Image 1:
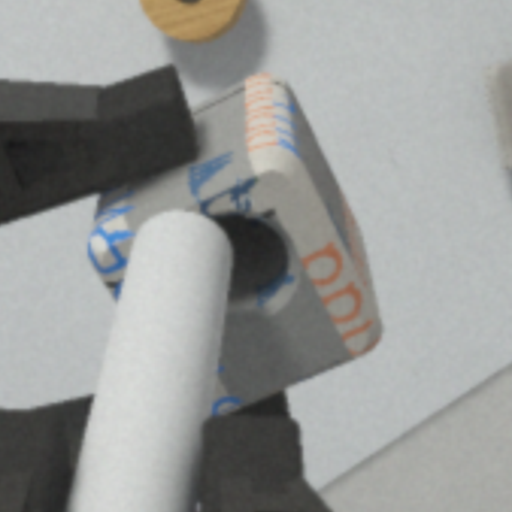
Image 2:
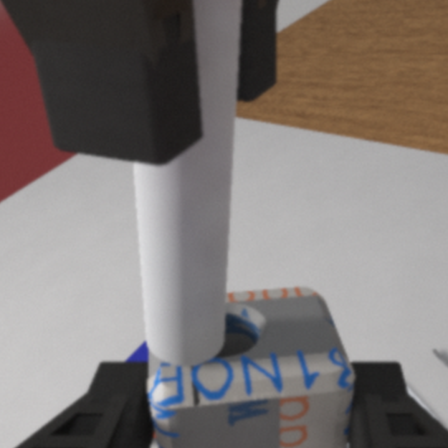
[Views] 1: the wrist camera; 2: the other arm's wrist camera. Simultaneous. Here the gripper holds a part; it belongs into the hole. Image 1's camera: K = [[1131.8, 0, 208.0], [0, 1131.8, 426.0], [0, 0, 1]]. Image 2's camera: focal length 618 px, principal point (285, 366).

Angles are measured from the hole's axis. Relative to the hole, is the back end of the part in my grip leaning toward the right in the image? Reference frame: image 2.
Yes
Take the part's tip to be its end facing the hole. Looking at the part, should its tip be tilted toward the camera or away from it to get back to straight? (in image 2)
toward
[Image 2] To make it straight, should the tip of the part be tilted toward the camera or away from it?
The tip should be tilted 7.5° toward the camera.
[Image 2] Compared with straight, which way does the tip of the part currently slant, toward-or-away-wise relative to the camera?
Away from the camera
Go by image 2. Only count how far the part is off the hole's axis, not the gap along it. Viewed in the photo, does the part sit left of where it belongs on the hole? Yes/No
Yes
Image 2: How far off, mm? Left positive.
6 mm
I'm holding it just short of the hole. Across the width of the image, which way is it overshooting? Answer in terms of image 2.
To the left.
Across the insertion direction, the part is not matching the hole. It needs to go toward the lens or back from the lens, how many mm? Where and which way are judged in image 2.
Back from the lens, 5 mm.
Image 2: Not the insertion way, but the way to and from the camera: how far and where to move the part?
5 mm farther from the camera
